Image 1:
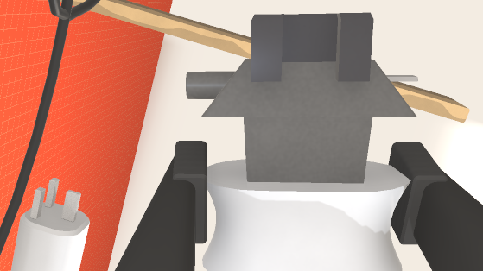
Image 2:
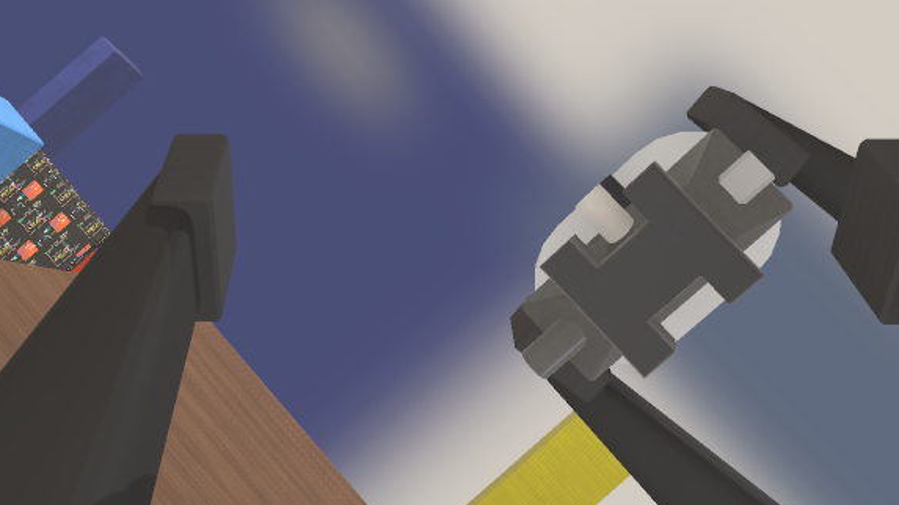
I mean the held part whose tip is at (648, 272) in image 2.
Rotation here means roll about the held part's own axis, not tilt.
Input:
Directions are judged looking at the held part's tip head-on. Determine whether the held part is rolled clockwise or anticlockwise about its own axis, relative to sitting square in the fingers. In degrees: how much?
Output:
Clockwise, 6.8°
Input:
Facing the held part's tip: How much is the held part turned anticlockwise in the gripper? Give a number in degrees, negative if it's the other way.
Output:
-6.8
